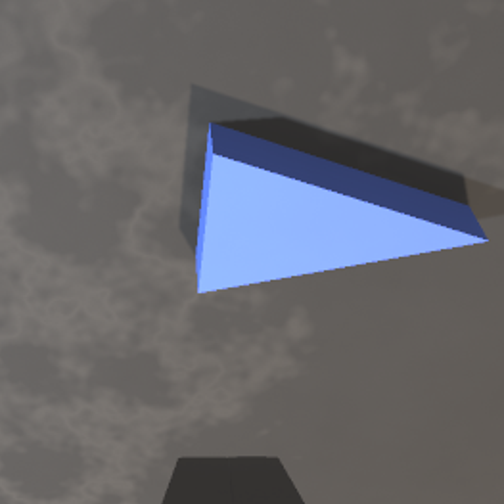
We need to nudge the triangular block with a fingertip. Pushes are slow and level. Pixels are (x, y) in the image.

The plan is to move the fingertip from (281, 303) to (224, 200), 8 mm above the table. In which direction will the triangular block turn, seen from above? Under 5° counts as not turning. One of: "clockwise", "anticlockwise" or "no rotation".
clockwise
